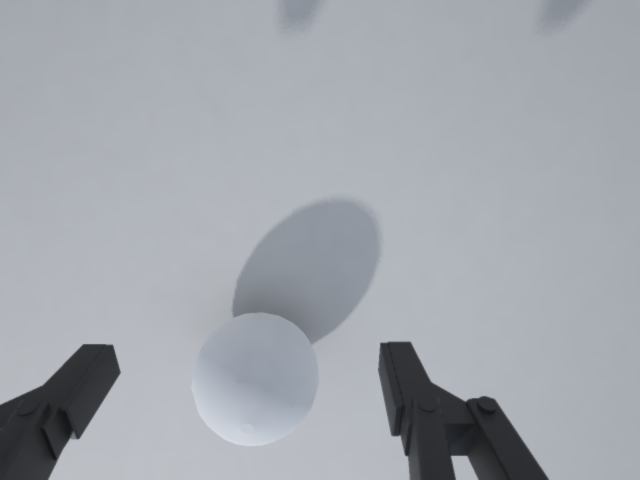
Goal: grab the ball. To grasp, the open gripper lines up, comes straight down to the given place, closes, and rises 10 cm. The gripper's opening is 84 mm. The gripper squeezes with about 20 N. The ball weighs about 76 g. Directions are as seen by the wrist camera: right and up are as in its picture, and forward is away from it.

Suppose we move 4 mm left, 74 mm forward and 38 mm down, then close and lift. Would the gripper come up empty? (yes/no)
no

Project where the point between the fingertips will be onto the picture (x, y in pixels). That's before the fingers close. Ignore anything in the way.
(267, 387)

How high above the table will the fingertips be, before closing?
32 mm
